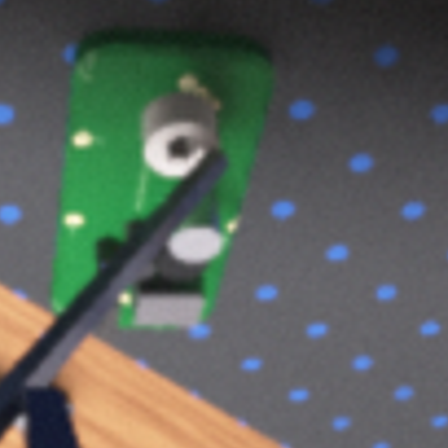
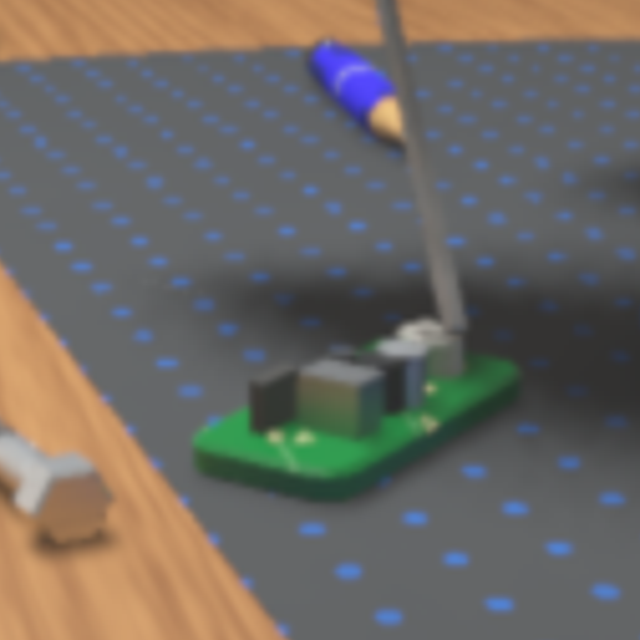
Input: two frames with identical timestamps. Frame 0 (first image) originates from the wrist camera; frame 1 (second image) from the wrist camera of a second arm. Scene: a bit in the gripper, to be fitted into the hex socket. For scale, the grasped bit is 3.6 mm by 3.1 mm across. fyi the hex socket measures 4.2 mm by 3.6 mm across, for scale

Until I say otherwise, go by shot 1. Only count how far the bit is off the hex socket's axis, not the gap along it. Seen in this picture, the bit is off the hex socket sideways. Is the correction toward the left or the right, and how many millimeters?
Toward the left, 3.7 mm
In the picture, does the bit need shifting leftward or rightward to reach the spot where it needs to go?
It needs shifting leftward.
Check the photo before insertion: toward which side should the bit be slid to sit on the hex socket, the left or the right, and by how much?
The left, 3.7 mm
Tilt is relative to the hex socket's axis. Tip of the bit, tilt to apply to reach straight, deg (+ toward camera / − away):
28°
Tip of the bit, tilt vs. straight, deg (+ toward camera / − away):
-28°
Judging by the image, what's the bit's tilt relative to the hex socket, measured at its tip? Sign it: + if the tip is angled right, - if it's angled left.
20°
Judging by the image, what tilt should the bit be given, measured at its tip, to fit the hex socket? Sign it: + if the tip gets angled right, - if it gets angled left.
-20°
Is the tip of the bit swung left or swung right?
It's swung right.
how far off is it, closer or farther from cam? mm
farther, 1.4 mm
